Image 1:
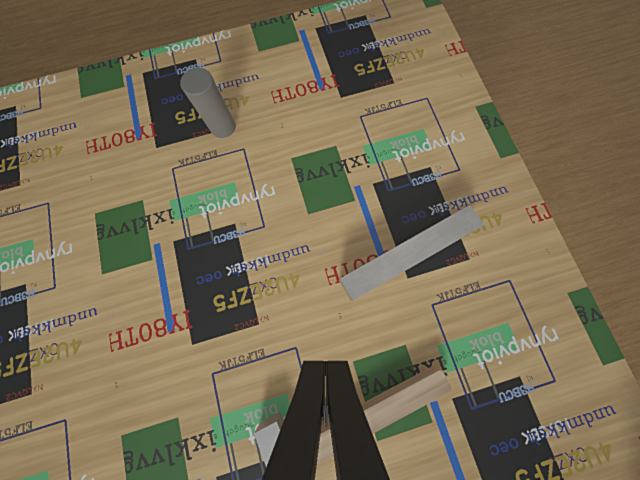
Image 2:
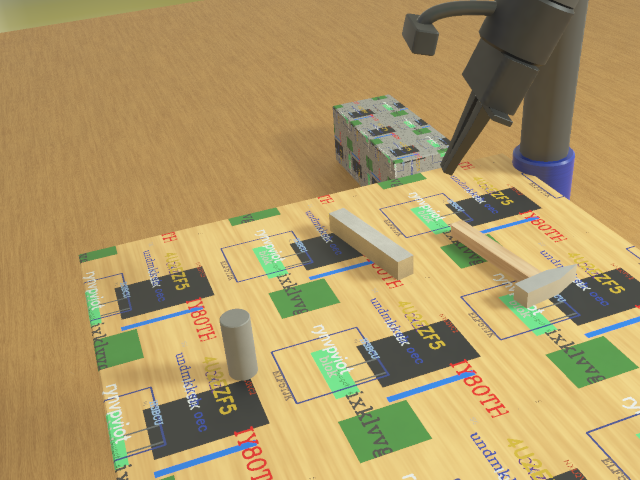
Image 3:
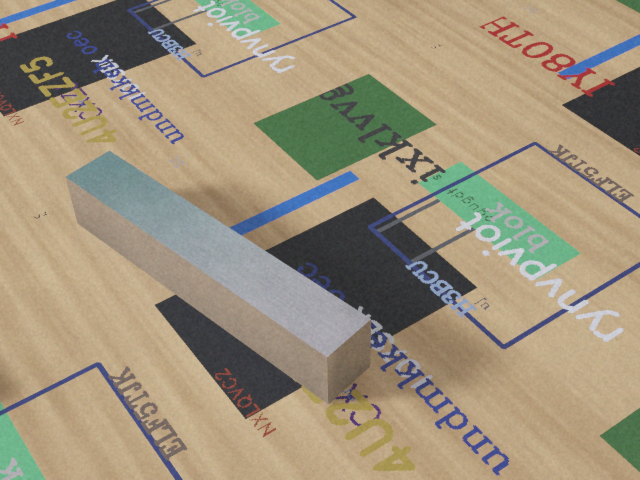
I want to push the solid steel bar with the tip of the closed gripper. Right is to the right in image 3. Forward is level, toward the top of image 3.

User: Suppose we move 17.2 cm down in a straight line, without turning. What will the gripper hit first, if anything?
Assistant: The table
